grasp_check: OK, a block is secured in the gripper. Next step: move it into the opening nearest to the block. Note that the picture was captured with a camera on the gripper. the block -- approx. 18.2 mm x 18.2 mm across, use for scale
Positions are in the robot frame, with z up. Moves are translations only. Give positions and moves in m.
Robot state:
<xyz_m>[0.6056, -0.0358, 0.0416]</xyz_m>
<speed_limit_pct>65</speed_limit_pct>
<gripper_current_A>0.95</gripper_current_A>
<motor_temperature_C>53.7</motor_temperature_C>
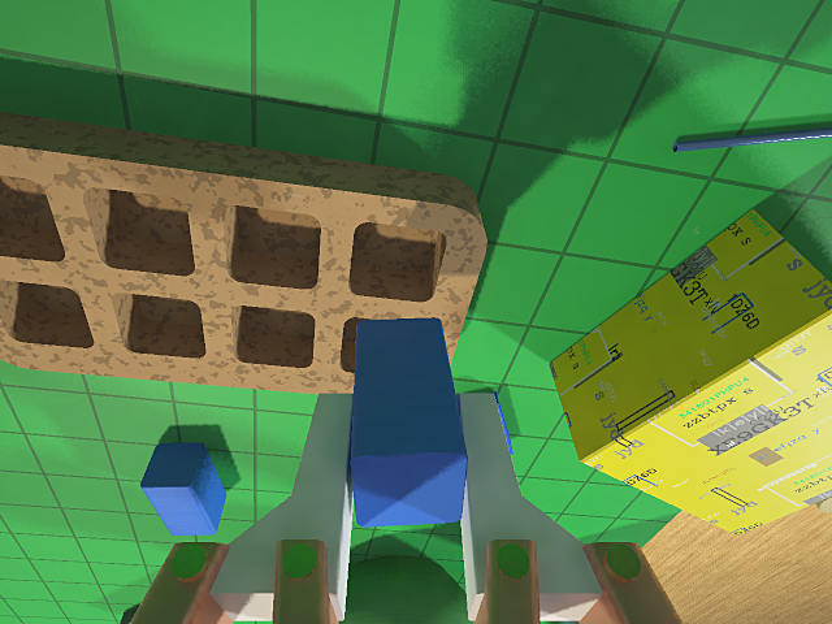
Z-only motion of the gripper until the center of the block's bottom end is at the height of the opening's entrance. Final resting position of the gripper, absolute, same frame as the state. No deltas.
[0.6056, -0.0358, 0.0219]
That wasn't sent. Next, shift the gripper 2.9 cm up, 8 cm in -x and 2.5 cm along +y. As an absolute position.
[0.5256, -0.0108, 0.0706]
